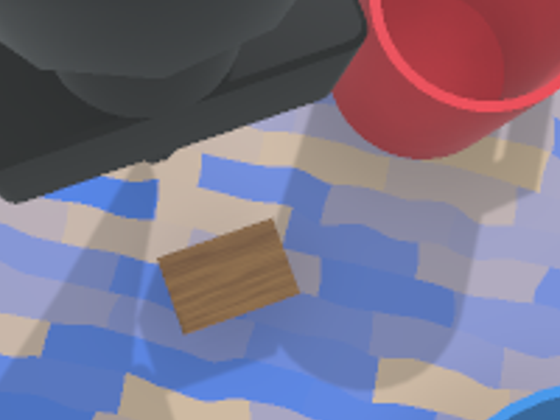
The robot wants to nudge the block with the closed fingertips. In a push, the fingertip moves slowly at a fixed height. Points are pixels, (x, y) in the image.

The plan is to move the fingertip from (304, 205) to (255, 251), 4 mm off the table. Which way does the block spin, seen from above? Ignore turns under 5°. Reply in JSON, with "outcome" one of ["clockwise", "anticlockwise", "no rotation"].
{"outcome": "no rotation"}
